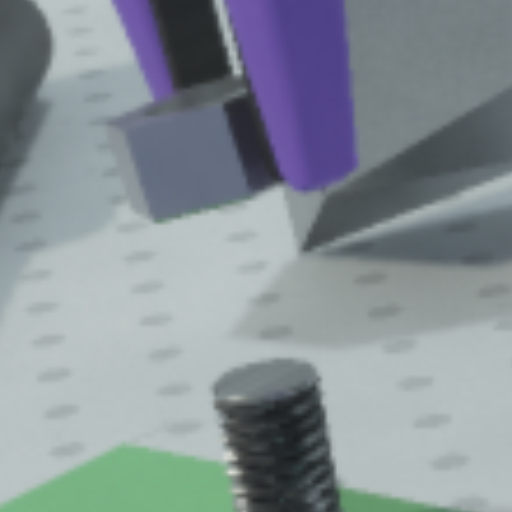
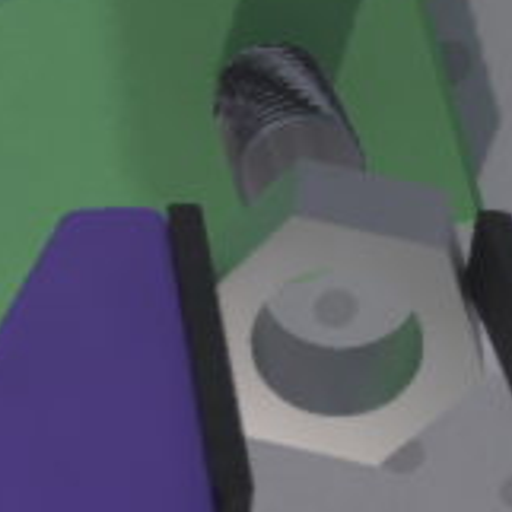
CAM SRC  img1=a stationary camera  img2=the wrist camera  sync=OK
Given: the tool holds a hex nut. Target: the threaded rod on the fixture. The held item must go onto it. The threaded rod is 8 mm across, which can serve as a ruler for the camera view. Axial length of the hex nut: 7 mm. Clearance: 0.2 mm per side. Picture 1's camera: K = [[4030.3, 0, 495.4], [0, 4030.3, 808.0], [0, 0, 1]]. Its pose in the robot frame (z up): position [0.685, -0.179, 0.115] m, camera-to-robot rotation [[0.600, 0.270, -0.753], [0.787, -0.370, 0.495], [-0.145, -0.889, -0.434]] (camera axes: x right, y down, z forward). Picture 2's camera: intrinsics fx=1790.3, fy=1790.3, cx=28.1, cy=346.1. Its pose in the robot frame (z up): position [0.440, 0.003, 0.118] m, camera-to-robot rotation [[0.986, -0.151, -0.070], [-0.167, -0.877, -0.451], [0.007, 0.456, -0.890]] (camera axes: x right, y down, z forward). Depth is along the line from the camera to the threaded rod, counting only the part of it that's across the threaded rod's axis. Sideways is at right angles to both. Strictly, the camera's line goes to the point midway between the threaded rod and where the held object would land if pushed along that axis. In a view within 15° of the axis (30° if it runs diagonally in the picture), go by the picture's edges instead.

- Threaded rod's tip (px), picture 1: [264, 377]
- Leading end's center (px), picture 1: [229, 190]
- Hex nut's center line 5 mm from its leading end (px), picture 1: [207, 121]
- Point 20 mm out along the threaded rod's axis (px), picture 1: [215, 106]
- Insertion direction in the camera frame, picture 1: [0.14, 0.89, 0.43]
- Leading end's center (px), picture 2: [339, 278]
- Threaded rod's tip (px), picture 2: [301, 178]
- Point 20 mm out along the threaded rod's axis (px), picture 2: [359, 329]
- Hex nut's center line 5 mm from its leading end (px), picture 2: [337, 326]
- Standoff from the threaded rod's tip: 13.9 mm
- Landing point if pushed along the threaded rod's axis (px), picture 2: [301, 179]
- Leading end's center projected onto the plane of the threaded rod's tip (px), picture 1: [263, 377]
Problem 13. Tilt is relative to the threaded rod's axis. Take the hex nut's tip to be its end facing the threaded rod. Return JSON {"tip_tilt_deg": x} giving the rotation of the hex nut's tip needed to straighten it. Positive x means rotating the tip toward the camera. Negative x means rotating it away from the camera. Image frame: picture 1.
{"tip_tilt_deg": -8.1}
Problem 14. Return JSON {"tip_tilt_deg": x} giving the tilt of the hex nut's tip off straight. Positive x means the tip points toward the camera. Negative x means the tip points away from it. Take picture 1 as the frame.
{"tip_tilt_deg": 8.1}
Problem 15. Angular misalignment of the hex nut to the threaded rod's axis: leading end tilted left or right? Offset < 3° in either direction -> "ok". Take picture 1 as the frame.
Right
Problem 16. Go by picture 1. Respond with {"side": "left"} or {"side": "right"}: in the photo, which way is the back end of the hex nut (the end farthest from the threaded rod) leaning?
{"side": "left"}
